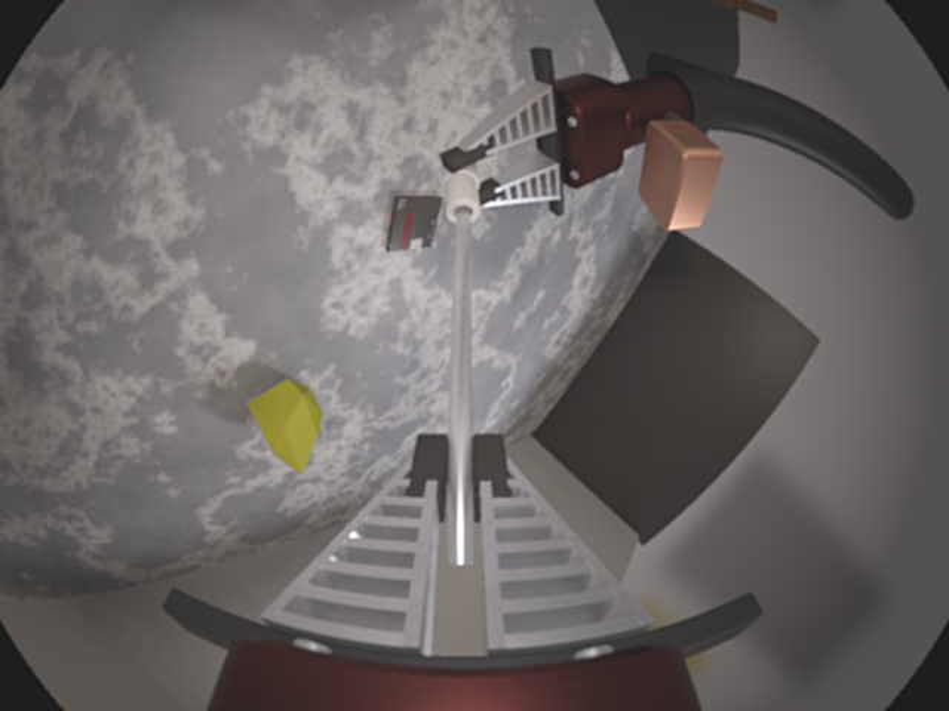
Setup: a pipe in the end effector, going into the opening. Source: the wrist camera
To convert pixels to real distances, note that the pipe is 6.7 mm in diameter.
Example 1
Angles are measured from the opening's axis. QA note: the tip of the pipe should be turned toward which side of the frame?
Left
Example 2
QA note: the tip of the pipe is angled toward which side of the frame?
Right
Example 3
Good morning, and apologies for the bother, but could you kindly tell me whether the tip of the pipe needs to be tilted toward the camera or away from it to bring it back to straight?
Toward
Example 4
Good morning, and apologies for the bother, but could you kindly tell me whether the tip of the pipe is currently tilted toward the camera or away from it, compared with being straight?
Away
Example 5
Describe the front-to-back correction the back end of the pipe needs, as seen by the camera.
Leaning away from the camera
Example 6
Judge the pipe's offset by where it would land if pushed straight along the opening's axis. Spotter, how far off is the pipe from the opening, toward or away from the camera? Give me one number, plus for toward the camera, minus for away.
-2.2 mm
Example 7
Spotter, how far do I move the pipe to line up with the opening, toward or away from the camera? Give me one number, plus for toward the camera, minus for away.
+2.2 mm
